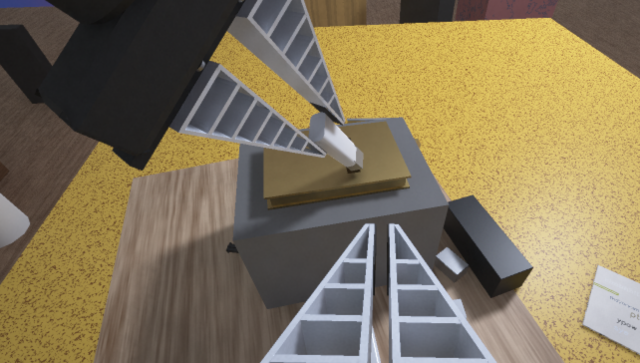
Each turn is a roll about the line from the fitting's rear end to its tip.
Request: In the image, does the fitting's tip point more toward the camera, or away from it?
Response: Away
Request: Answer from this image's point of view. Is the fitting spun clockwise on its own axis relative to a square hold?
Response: No
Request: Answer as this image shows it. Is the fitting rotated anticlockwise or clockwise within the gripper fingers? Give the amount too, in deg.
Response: 32° anticlockwise
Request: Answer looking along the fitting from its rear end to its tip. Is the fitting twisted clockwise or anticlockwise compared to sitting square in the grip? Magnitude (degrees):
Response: 32° anticlockwise
